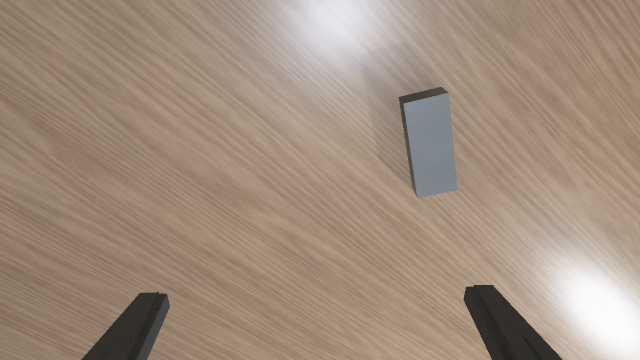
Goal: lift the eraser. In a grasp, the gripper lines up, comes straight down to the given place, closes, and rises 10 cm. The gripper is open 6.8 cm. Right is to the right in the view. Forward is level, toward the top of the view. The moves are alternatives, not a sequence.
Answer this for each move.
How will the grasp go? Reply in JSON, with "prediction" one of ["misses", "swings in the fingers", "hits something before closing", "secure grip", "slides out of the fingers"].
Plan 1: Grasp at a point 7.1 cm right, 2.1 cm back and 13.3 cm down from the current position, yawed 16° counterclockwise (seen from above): {"prediction": "secure grip"}
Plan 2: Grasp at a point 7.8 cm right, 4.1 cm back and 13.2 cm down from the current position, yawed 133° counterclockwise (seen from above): {"prediction": "hits something before closing"}
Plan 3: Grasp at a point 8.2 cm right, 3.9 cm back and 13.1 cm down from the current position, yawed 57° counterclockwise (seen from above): {"prediction": "slides out of the fingers"}
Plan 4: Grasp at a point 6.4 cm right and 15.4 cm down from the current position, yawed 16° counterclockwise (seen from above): {"prediction": "hits something before closing"}
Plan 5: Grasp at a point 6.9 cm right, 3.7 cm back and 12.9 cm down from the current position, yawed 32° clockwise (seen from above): {"prediction": "slides out of the fingers"}
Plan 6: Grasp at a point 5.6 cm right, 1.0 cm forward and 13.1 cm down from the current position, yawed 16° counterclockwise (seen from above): {"prediction": "secure grip"}
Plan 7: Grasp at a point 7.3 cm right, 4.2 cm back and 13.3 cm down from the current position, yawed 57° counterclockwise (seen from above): {"prediction": "slides out of the fingers"}
